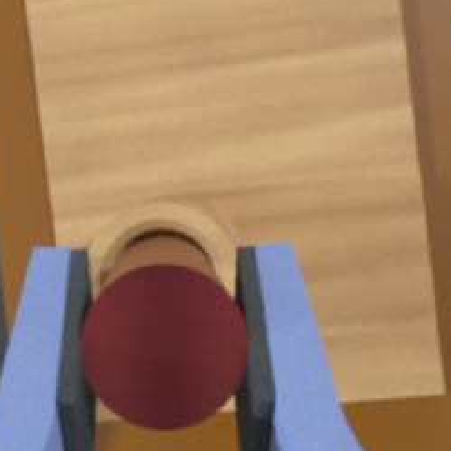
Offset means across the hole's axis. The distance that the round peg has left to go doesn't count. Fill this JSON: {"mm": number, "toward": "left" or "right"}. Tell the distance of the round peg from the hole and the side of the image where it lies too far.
{"mm": 1.8, "toward": "right"}
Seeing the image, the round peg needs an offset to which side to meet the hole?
The left
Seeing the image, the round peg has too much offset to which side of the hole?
The right
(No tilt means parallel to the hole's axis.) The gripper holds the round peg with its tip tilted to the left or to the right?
The tip is tilted to the left.
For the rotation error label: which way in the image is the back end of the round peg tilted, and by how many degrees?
Right, 7°
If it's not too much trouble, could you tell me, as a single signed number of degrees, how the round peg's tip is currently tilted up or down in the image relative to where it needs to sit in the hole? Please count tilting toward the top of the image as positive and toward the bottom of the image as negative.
-3°
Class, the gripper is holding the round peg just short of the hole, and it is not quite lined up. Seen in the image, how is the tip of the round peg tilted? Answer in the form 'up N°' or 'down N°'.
down 3°
